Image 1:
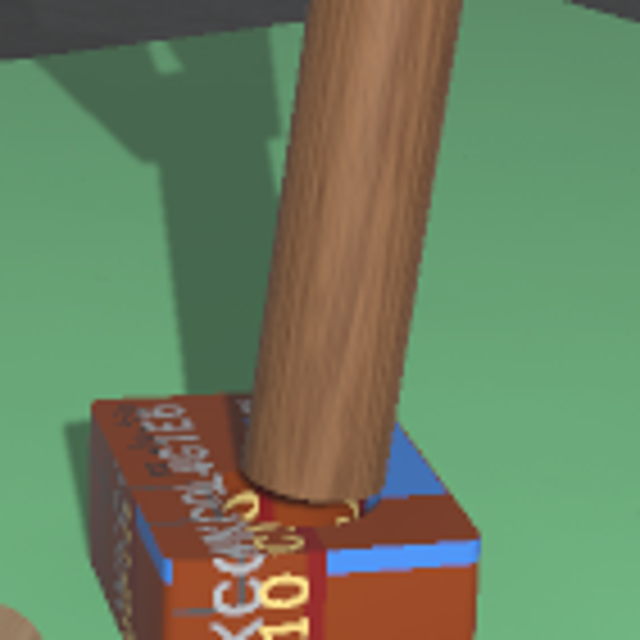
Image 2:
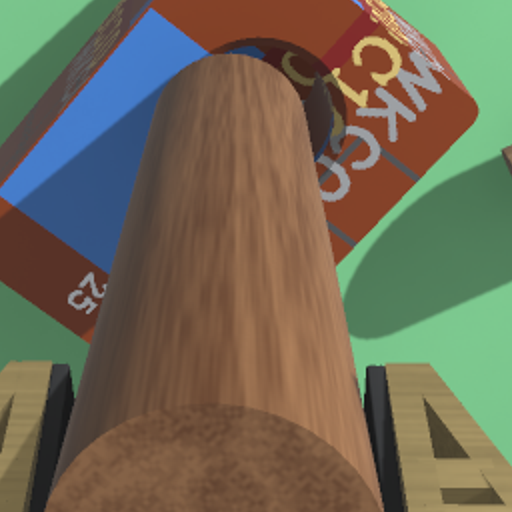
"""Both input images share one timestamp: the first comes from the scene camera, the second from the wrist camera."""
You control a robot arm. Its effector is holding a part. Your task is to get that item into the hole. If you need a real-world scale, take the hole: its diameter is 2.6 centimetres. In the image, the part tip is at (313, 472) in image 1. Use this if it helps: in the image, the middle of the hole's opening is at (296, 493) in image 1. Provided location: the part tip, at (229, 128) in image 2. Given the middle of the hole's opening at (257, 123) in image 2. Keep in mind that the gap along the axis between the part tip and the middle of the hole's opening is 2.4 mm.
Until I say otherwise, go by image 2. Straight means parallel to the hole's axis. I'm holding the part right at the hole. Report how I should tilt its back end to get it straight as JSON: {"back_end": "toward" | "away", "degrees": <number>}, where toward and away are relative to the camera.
{"back_end": "away", "degrees": 6}
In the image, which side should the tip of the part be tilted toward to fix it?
Left
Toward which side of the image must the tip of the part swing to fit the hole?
Left
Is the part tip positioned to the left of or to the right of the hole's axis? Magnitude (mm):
Left, 4.9 mm
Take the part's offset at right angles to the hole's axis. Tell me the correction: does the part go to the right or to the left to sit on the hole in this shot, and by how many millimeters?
To the right, 4.9 millimeters
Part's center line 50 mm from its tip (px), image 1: (354, 206)
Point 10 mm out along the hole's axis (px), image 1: (298, 440)
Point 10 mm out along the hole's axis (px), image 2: (261, 144)
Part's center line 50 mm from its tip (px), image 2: (225, 235)
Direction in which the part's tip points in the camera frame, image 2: [0.08, -0.23, 0.97]
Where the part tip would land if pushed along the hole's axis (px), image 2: (228, 123)
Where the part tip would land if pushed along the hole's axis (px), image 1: (313, 485)
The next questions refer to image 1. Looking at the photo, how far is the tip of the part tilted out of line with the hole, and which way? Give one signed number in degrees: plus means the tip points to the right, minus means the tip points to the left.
-6°
